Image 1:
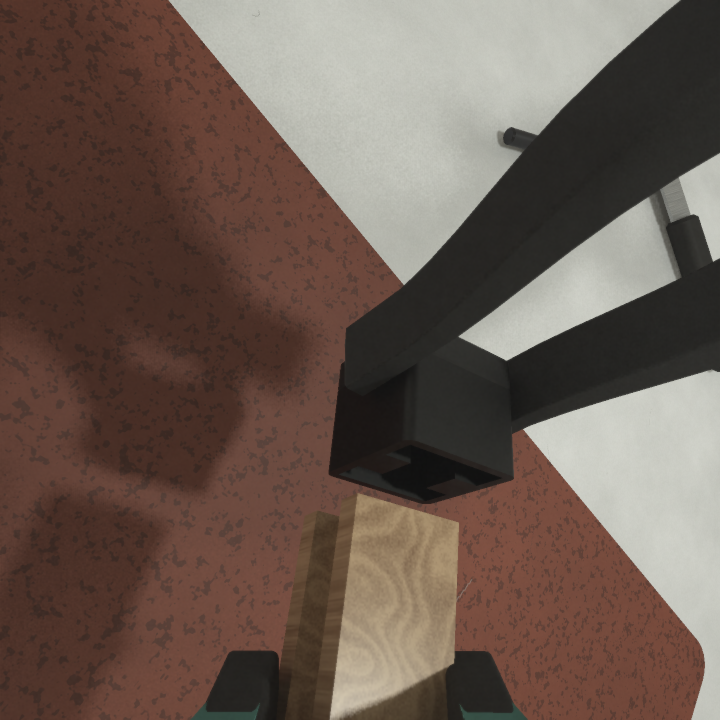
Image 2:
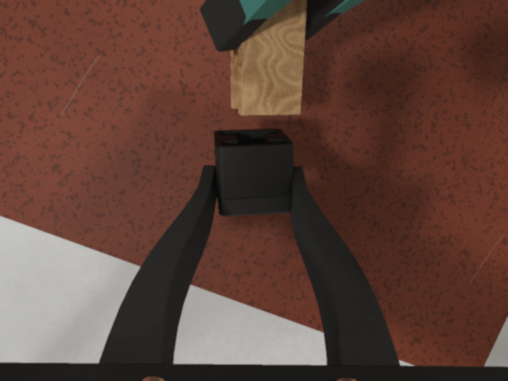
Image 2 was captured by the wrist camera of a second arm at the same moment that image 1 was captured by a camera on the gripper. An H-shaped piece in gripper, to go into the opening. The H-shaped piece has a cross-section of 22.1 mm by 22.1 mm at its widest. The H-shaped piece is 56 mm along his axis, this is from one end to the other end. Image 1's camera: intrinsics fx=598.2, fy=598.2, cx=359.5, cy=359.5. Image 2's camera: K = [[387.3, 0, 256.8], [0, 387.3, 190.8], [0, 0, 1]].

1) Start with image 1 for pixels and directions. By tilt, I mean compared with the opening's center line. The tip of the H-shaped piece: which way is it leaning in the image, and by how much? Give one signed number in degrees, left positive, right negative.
-1.9°
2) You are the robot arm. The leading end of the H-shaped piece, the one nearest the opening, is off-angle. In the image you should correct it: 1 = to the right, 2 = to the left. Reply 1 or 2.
2
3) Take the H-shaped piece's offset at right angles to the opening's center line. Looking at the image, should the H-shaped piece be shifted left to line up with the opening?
No
